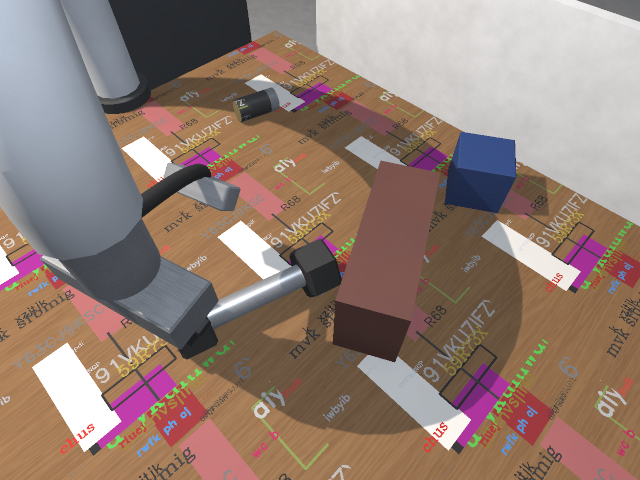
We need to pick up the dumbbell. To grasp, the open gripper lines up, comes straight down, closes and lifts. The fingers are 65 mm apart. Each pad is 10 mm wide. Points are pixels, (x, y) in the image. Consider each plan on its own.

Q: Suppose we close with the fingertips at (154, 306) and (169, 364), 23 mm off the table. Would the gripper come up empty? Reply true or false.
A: true

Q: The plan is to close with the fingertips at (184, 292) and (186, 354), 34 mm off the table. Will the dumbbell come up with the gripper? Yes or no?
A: No
